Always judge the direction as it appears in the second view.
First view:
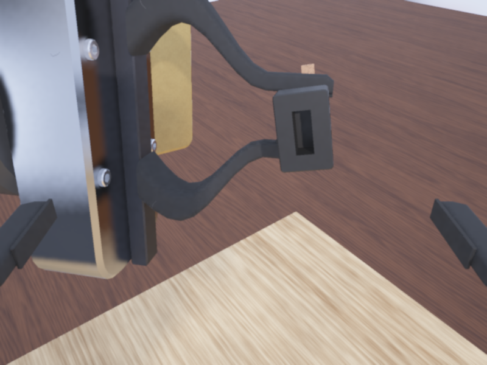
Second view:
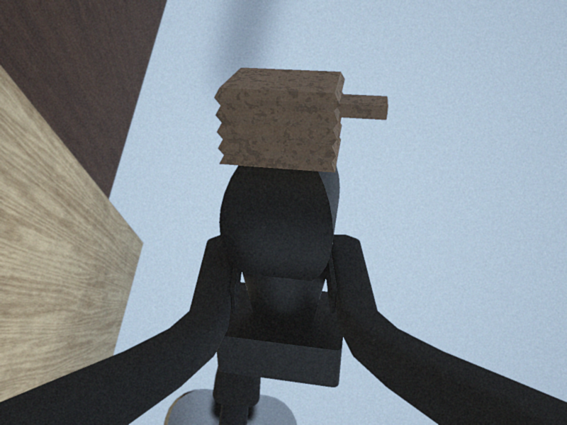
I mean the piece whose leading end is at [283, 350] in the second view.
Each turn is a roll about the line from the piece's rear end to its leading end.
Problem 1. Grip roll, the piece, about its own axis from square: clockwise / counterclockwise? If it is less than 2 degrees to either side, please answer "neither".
Clockwise
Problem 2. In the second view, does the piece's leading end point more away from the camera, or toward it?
Away
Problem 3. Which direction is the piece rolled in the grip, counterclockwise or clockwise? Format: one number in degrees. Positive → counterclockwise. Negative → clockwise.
-9.8
